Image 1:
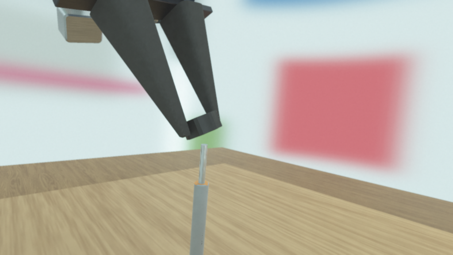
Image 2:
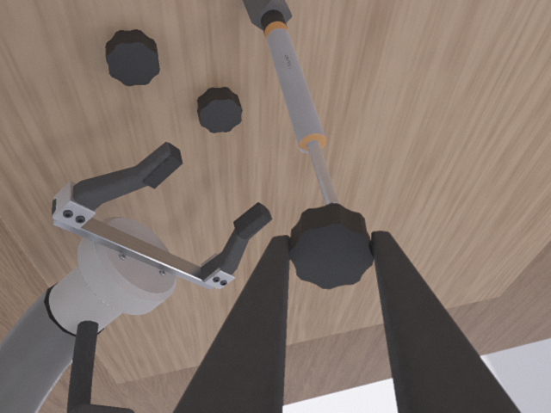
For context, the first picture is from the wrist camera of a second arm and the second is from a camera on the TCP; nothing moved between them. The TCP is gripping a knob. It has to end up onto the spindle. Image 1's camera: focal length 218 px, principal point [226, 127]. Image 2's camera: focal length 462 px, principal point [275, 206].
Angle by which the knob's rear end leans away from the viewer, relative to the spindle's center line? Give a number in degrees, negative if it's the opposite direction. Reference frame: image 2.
-26

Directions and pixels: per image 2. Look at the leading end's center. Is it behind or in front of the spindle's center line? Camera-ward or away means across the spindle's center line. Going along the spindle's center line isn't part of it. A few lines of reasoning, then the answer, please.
Image 2: leading end at [330, 235], spindle at [333, 206]
Image 1: leading end at [204, 133], spindle at [204, 144]
Let g be the gap along the axis, d the offset away from image 2's camera, and s the offset to the right in image 2
s ≈ -4.6 mm
In image 2 it looks 10.3 mm out along the axis: 0.85 g + 0.52 d + 0.01 s = 10.3
In image 1 it looks -0.3 mm across the axis (right is positive): 0.85 d + 0.52 s = -0.3
Solving: g = 10.7 mm, d = 2.5 mm
Answer: behind

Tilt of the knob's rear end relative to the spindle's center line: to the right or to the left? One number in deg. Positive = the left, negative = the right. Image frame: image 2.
+8
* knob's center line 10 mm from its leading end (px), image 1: [200, 121]
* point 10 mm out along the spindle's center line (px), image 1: [205, 132]
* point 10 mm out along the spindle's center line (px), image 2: [339, 227]
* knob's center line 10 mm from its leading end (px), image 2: [330, 251]
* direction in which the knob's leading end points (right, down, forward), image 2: [0.07, -0.54, 0.84]
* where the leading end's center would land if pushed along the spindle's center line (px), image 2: [323, 213]
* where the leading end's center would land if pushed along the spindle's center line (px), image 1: [203, 146]
